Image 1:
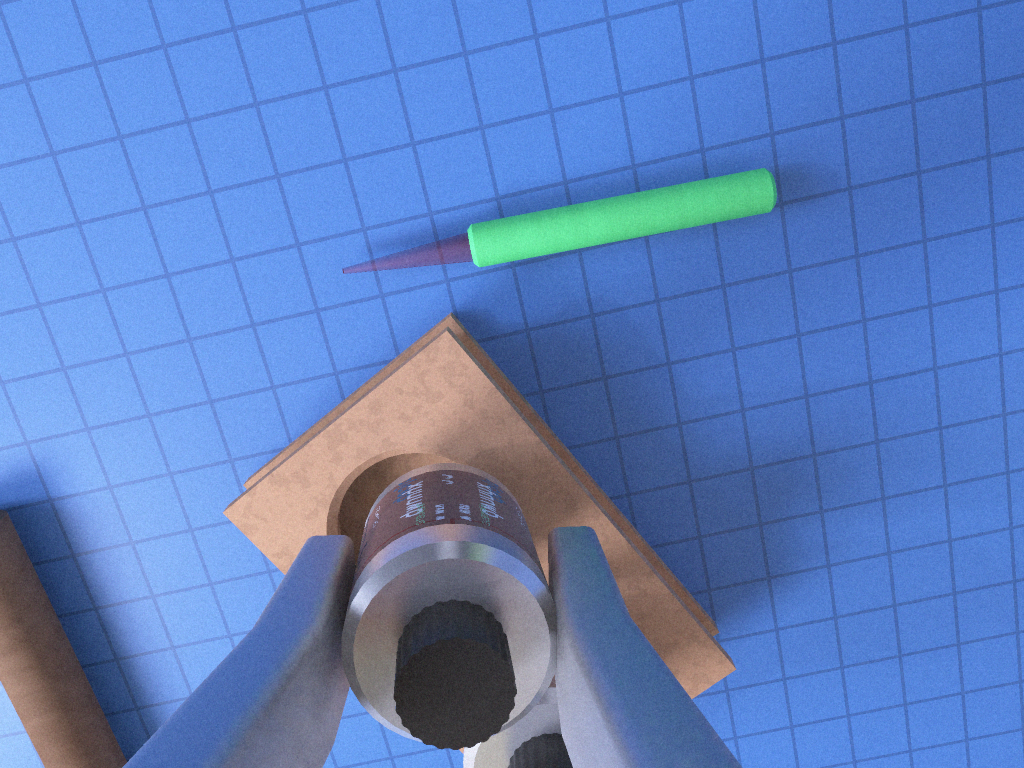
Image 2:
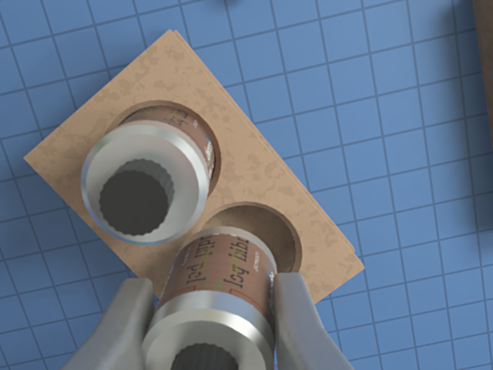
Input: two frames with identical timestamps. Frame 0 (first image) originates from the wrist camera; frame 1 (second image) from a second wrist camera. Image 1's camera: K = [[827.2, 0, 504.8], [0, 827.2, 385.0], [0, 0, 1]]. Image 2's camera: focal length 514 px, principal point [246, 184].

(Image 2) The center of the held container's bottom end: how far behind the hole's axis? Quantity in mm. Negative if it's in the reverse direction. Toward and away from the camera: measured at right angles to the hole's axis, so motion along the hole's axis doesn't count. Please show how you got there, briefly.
Image 2: leading end at [226, 269], hole at [245, 255]
Image 1: leading end at [445, 538], hole at [417, 532]
Let g be the gap along the axis, d the offset away from image 2's camera, and s the offset to the right in image 2
s ≈ -6.5 mm
In image 2 it looks 4.3 mm out along the axis: 0.41 g + 0.91 d + 0.04 s = 4.3
In image 1 it looks 0.2 mm out along the axis: 0.45 g - 0.88 d + 0.16 s = 0.2
Solving: g = 6.7 mm, d = 2.0 mm
Answer: 2.0
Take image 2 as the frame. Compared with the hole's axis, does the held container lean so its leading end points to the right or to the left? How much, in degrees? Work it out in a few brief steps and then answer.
Leading end at [226, 269]
30 mm back along its center line: [214, 325]
If it were straight, that would be at [223, 316]
The difference has a component of 8.5 px to the left
At about 3.58 px/mm, that's 8.5 / 3.58 = 2.4 mm
Its tail end leans asin(2.4 / 30) = 5° that way, so its leading end points to the right
Answer: right, 5°
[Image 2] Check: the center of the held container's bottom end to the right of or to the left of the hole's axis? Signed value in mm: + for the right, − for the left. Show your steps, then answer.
Leading end at [226, 269], hole at [245, 255]
Gap along the axis ≈ 6.7 mm
Pushed straight in, it lands at [226, 260]
Its miss has a component of 18.7 px to the left
Scale that way ≈ 2.89 px/mm
Offset = 18.7 / 2.89 = 6.5 mm
Answer: -6.5
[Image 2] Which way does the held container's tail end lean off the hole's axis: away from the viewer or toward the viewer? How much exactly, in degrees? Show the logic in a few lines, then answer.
Leading end at [226, 269]
30 mm back along its center line: [214, 325]
If it were straight, that would be at [223, 316]
The difference has a component of 9.9 px away from the viewer
At about 3.18 px/mm, that's 9.9 / 3.18 = 3.1 mm
Its tail end leans asin(3.1 / 30) = 6° that way, so its leading end points toward the viewer
Answer: away, 6°
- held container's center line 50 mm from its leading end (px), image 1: [453, 658]
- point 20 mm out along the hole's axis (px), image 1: [408, 579]
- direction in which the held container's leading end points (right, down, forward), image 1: [-0.09, -0.18, 0.98]
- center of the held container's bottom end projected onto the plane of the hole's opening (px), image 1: [447, 524]
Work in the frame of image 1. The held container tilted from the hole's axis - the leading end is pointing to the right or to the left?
left
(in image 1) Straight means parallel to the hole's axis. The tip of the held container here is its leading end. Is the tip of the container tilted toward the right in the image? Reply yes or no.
no
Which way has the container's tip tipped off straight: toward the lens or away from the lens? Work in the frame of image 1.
Away from the lens, by 7°.
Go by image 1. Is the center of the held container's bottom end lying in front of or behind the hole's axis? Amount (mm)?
in front, 2.9 mm
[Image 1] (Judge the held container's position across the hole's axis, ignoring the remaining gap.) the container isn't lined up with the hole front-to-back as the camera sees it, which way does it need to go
back, away from the camera
